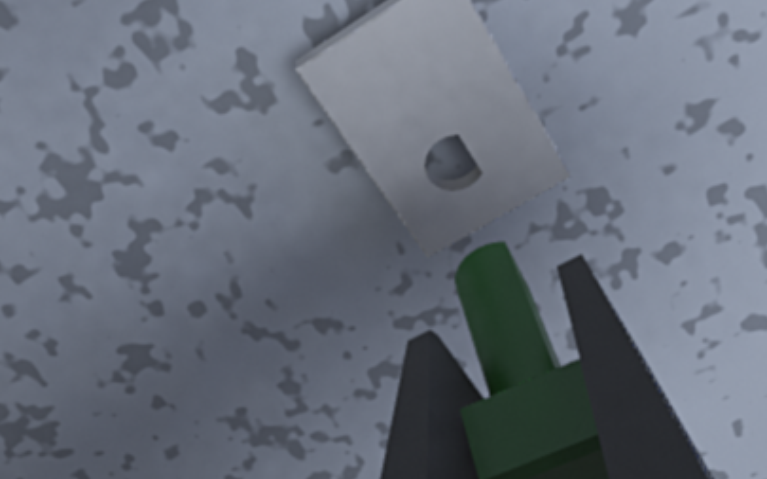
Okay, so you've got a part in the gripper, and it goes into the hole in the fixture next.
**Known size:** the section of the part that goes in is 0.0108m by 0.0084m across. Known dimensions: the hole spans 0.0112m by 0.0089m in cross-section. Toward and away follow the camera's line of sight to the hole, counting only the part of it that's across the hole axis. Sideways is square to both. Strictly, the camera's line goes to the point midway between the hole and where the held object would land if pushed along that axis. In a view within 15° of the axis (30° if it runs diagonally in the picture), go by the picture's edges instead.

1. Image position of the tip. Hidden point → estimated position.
(495, 275)
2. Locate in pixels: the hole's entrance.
(455, 163)
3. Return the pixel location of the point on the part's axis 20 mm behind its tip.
(534, 381)
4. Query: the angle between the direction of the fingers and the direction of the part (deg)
8
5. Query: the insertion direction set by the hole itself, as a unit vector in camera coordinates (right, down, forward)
[-0.03, -0.54, 0.84]
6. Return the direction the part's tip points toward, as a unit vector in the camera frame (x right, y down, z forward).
[-0.08, -0.63, 0.77]
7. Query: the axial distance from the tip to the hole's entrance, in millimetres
54.7
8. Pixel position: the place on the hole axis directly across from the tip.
(514, 334)
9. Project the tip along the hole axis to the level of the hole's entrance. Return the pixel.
(439, 114)
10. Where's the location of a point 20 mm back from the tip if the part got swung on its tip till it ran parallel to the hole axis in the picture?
(527, 367)
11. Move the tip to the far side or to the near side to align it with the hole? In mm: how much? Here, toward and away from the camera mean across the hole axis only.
10.0 mm to the far side
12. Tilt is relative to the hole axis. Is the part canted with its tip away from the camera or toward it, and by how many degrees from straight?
Tip toward the camera, 7°
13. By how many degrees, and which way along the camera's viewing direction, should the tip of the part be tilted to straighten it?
7° away from the camera
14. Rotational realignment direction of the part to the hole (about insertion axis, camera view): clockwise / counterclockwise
counterclockwise
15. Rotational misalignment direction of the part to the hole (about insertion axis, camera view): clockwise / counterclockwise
clockwise
